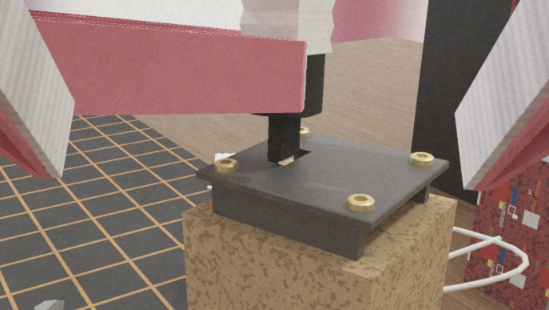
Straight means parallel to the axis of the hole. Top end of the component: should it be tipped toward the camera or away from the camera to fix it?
toward
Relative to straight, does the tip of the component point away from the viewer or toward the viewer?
toward
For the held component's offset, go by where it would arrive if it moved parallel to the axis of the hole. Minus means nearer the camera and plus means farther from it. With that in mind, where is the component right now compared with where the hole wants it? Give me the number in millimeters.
-2.5 mm
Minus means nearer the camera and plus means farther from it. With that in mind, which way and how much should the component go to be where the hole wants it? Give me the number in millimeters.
+2.5 mm
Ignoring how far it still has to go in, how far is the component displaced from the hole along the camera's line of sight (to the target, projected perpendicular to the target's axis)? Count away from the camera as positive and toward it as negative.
-2.5 mm
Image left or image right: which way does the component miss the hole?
Image left
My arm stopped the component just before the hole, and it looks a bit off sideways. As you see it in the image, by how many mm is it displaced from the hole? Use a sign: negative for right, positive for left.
+1.7 mm
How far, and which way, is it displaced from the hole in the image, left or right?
1.7 mm left
